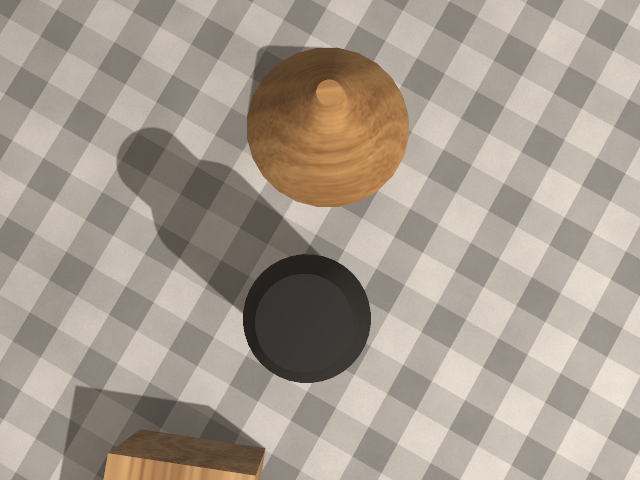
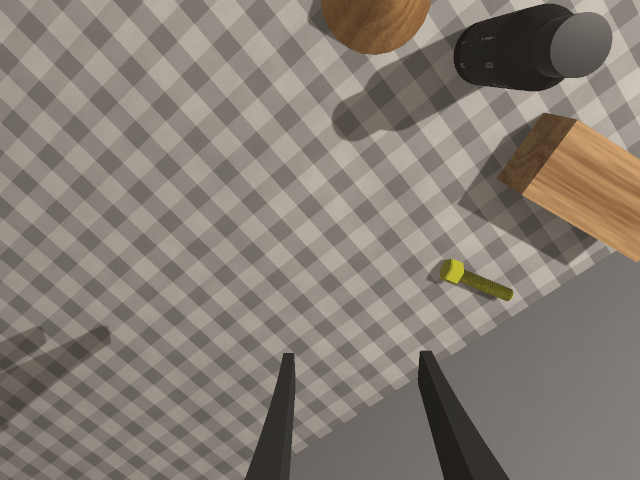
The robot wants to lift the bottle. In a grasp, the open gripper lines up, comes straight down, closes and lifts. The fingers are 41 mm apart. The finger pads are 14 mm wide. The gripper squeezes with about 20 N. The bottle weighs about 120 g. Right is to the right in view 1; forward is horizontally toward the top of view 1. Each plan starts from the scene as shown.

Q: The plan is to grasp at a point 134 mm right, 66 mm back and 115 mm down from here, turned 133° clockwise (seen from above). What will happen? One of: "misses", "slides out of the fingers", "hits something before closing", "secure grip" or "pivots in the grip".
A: secure grip

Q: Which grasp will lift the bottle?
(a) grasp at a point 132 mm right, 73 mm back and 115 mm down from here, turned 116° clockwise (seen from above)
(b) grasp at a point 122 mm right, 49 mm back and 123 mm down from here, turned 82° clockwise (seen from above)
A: (a)

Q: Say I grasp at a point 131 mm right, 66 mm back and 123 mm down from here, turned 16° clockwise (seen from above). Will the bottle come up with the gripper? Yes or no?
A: Yes

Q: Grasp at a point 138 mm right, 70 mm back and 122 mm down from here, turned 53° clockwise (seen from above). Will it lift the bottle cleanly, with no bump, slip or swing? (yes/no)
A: yes

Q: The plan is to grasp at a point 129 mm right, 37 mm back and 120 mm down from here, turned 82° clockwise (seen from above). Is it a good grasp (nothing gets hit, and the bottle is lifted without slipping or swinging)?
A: No

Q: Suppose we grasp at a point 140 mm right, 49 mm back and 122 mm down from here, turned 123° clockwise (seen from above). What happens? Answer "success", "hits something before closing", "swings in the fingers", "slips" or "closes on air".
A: slips

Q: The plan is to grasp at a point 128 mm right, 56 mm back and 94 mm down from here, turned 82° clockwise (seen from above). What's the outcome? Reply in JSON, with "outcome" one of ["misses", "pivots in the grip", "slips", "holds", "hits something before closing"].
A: {"outcome": "misses"}

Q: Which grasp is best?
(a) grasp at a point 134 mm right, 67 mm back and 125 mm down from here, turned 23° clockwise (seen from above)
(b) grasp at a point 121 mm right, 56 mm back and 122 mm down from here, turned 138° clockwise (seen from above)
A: (a)

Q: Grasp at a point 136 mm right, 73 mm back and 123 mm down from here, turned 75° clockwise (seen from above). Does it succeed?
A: Yes.

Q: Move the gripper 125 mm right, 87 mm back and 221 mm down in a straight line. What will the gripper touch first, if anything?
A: The bottle
